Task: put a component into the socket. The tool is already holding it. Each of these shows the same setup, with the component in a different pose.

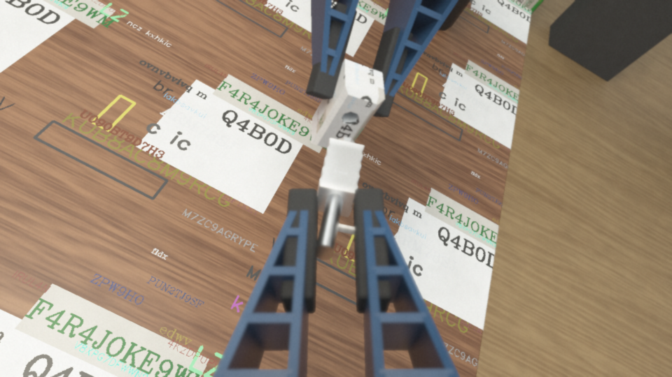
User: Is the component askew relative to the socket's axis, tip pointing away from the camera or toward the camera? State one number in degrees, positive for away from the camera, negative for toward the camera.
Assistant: 5
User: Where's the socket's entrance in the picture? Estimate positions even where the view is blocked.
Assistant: [350, 118]
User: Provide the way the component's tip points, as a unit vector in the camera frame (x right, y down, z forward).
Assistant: [0.16, -0.76, 0.63]

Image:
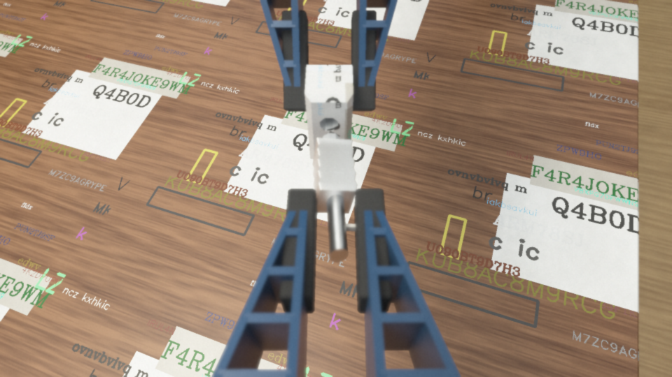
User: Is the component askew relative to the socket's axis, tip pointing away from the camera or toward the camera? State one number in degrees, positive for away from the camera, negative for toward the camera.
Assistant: 0
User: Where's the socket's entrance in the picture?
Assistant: [329, 124]
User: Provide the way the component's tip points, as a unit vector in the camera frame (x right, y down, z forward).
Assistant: [-0.06, -0.82, 0.58]

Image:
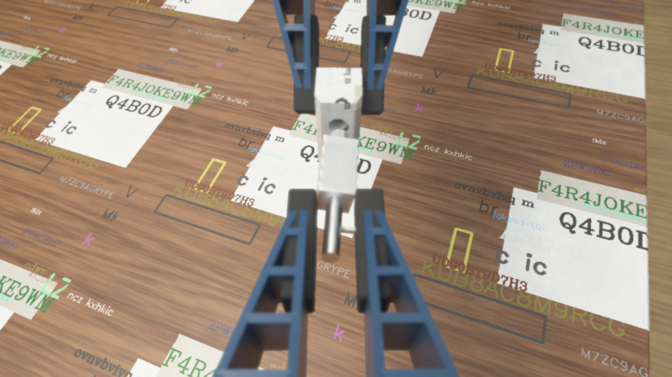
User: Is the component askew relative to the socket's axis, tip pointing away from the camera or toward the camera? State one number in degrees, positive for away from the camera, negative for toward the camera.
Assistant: -7
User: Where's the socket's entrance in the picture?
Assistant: [337, 125]
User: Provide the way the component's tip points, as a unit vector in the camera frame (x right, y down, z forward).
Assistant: [0.06, -0.86, 0.51]

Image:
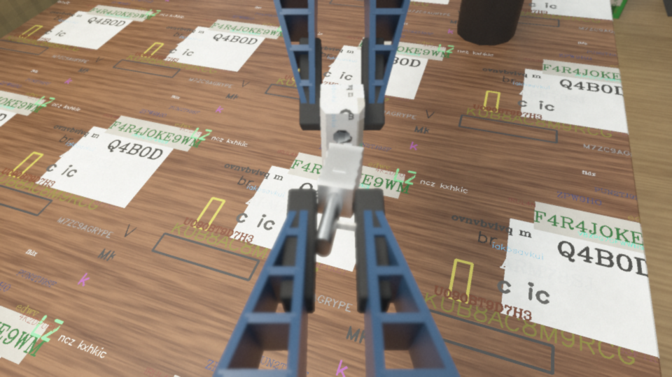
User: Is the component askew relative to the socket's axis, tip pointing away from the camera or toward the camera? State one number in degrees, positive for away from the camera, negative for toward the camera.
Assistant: 1
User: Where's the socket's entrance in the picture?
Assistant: [341, 137]
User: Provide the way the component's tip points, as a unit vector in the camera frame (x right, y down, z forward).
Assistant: [0.19, -0.68, 0.71]

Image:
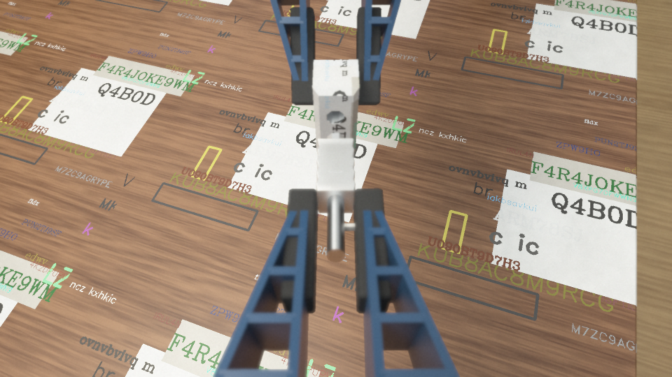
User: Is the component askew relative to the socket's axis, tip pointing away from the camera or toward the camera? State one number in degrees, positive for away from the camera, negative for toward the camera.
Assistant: 0
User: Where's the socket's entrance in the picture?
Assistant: [335, 117]
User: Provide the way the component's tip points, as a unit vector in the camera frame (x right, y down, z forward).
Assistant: [0.00, -0.82, 0.58]
